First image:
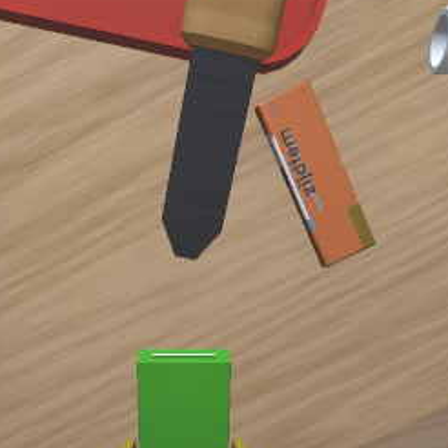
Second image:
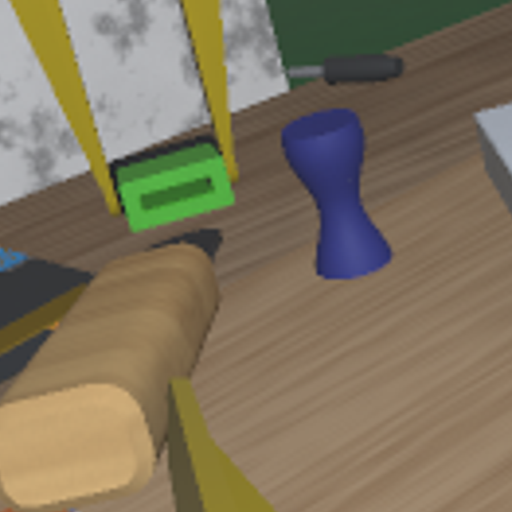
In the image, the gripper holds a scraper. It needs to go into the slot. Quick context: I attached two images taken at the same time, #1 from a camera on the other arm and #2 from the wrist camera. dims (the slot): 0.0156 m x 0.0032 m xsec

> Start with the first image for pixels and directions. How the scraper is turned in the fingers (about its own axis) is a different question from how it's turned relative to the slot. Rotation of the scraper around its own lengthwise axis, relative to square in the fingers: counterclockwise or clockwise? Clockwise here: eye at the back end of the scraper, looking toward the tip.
counterclockwise

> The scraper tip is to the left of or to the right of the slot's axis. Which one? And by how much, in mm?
0.3 mm right

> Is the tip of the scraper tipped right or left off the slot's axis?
left

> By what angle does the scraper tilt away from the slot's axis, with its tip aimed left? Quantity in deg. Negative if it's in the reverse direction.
11.2

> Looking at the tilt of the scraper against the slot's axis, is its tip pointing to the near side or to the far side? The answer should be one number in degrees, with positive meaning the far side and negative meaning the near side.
0.5

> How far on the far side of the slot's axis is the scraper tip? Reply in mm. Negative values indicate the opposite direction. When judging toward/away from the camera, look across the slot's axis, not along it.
5.1

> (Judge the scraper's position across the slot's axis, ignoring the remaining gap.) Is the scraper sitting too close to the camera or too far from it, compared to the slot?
Too far
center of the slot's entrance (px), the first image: [183, 355]
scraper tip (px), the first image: [185, 257]
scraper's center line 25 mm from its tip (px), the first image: [206, 150]
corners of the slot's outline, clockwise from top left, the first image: [153, 353], [214, 353], [215, 357], [152, 357]
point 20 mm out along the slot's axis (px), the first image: [183, 276]
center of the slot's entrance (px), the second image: [176, 194]
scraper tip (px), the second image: [190, 235]
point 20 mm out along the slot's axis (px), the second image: [183, 207]
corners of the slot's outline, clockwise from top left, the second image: [140, 197], [209, 177], [213, 191], [144, 211]
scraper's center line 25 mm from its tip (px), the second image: [174, 262]
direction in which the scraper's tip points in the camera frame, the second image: [0.16, -0.23, 0.96]
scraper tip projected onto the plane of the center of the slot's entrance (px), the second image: [182, 217]
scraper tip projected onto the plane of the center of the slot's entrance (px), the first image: [185, 349]
